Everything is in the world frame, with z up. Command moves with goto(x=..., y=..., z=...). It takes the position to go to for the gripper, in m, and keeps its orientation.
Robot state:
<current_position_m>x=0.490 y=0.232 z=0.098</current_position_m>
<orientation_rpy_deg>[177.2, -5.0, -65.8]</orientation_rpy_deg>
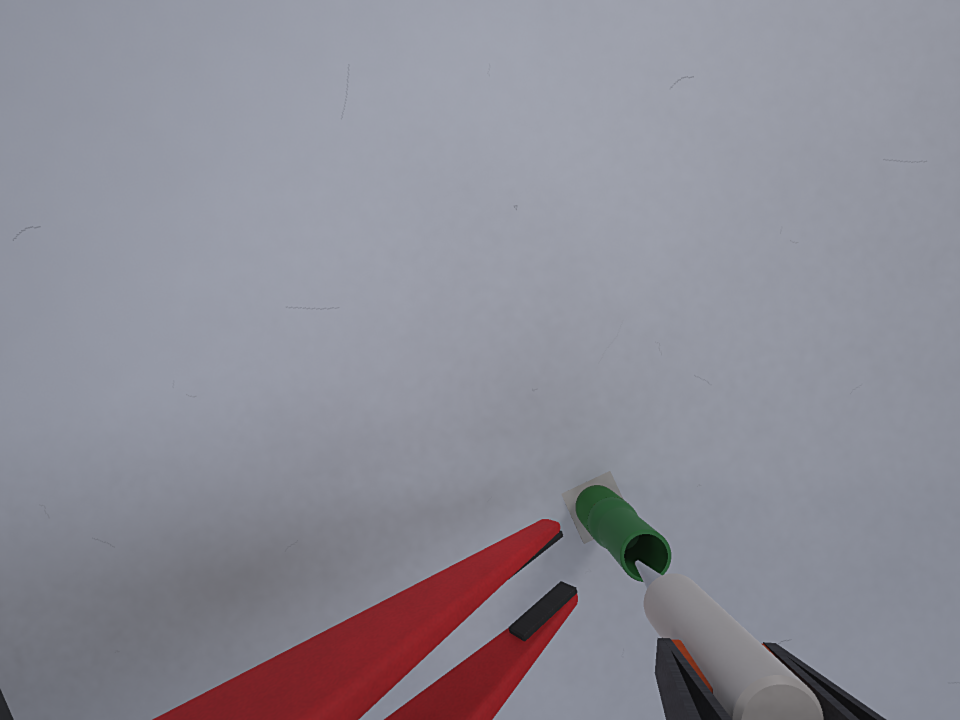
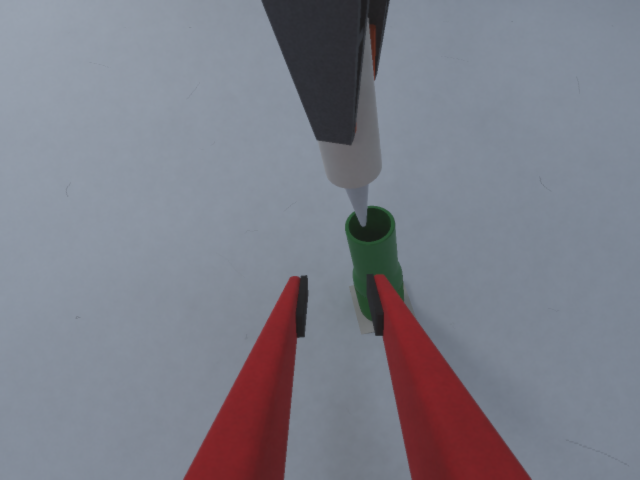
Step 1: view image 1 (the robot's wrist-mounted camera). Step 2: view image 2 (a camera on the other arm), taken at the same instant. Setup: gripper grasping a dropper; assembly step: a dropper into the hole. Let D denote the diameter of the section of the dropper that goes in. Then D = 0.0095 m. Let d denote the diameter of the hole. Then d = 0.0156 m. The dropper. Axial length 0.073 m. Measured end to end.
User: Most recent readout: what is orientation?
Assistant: [177.2, -5.0, -65.8]
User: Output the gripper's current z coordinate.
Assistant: 0.098 m
